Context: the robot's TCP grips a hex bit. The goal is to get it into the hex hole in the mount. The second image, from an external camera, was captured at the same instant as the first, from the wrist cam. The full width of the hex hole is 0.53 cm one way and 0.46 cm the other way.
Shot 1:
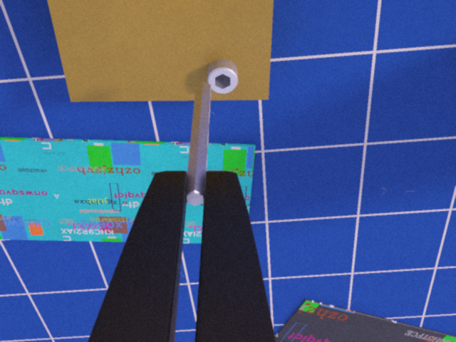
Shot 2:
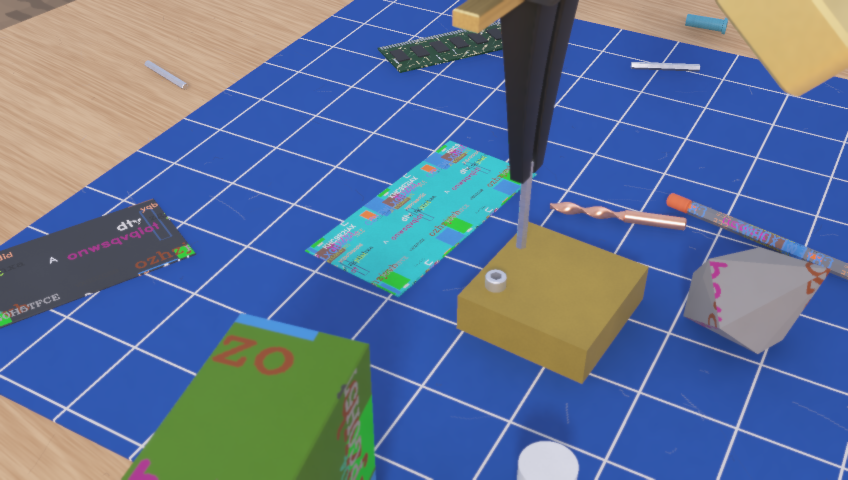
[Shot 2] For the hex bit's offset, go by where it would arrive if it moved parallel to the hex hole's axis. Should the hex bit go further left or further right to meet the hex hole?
left
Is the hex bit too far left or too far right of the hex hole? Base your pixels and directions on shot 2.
right
